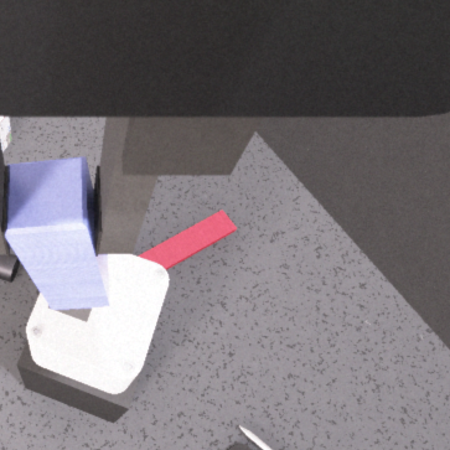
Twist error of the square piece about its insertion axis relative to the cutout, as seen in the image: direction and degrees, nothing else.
counterclockwise 21.1°
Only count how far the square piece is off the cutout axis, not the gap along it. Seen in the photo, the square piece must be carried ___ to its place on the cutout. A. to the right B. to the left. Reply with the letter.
B
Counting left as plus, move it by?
1.9 mm
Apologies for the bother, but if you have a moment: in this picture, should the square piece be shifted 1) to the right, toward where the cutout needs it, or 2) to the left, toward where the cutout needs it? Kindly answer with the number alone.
2
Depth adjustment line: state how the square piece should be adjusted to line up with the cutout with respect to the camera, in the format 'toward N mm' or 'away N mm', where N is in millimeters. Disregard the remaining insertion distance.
away 16.8 mm
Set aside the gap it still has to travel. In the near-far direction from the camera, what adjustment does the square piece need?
Move it farther from the camera.
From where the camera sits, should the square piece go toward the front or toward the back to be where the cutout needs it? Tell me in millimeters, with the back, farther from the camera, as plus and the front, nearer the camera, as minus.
+16.8 mm
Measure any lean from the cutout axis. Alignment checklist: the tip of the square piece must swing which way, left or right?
left
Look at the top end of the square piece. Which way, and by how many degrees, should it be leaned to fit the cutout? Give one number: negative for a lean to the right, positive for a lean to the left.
-10.3°
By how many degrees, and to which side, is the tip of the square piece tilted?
10.3° to the right
